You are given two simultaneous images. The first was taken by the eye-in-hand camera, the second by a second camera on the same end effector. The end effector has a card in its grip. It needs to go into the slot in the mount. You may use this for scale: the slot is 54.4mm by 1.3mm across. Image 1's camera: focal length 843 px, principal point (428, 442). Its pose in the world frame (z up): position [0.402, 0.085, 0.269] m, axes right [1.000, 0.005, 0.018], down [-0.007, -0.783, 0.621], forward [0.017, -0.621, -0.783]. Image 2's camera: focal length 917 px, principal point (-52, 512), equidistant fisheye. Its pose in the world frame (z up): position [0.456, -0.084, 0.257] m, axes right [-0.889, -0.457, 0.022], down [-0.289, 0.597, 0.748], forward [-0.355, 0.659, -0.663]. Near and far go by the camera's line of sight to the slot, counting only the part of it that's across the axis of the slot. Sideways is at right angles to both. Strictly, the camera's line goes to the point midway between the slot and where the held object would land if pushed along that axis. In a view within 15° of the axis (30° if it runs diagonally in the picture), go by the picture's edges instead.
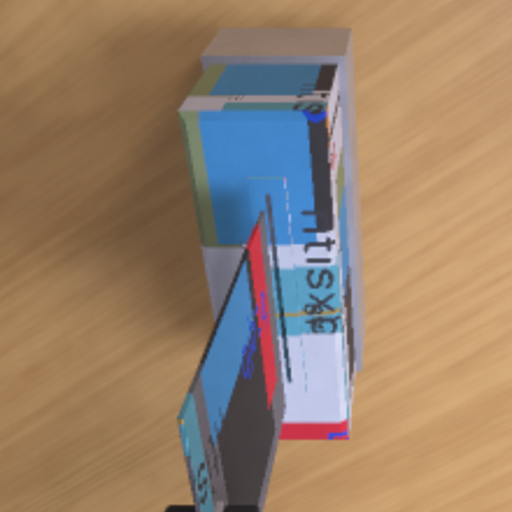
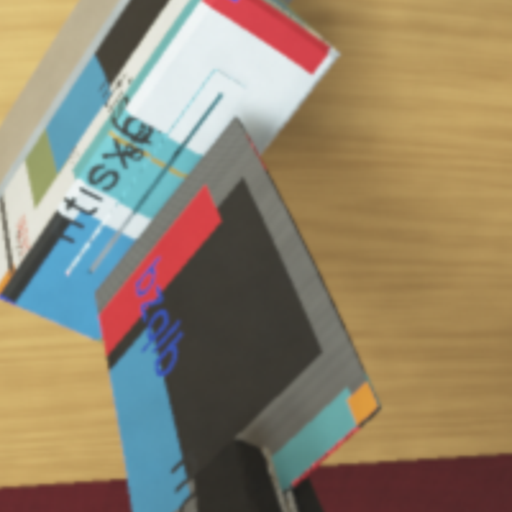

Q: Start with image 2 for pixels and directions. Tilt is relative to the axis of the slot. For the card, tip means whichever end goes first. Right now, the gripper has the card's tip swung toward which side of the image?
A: Right
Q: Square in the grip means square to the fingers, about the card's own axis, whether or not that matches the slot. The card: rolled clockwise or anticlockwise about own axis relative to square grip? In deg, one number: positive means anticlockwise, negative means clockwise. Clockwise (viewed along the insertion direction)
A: 0
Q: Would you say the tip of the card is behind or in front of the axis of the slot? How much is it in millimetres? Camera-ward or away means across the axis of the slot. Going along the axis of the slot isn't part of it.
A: behind, 0.1 mm
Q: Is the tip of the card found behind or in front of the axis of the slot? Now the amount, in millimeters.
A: behind, 0.1 mm
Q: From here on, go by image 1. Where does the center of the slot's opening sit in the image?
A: (279, 296)
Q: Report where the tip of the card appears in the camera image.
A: (274, 315)
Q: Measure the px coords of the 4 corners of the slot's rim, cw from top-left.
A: (265, 198), (270, 198), (291, 379), (287, 379)
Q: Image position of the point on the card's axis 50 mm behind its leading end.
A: (241, 430)
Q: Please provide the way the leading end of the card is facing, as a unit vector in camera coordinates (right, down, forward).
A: [-0.02, -0.58, 0.81]
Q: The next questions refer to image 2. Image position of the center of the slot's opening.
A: (153, 186)
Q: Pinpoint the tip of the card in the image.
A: (162, 208)
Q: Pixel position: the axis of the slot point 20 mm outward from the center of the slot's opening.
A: (172, 231)
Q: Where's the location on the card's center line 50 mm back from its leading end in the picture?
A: (210, 359)
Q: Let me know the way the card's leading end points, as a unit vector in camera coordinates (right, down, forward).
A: [0.00, -0.78, 0.63]
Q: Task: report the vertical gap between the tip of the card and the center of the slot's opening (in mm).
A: 10.2 mm
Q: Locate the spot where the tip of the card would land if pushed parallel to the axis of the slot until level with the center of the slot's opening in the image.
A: (153, 186)
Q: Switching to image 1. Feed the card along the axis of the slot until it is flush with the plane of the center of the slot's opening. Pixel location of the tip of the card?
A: (279, 295)
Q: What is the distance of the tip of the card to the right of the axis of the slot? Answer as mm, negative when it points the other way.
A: -0.1
